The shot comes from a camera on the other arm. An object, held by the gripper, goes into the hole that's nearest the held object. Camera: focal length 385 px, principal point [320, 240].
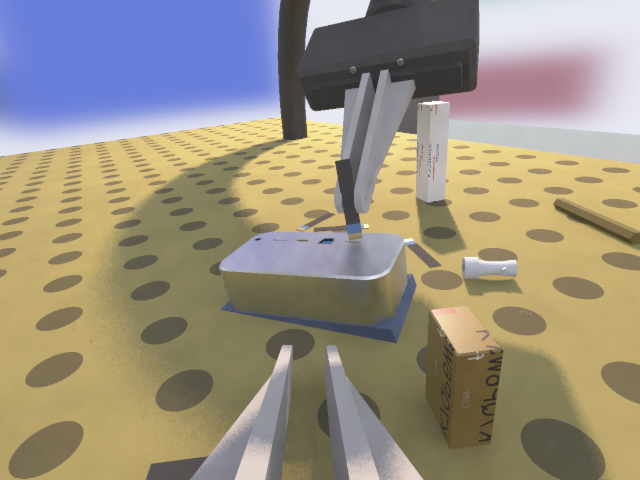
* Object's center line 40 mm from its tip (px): [344, 174]

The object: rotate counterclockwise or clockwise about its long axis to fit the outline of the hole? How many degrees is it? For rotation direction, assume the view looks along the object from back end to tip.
Hard to tell from this view: probably between 45 degrees clockwise and 12 degrees clockwise. A closer look or another angle would help.

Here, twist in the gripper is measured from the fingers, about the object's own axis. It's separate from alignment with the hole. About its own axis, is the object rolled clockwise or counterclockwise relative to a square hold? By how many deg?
Hard to tell from this view: probably between 8 degrees counterclockwise and 42 degrees counterclockwise. I'd look again from closer, or from another side.
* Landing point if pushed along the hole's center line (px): [356, 240]

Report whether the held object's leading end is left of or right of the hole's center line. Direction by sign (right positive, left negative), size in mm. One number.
2.0

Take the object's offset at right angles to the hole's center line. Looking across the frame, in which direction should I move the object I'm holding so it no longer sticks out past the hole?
To the left.
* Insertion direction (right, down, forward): [0.15, 0.92, 0.37]
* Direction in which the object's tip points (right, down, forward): [0.19, 0.92, 0.35]
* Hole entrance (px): [352, 241]

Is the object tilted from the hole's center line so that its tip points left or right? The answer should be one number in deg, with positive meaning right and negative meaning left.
3

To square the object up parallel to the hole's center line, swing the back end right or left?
Right
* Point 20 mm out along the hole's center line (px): [348, 210]
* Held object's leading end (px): [355, 239]
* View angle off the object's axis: 68 degrees
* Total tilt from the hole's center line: 3 degrees
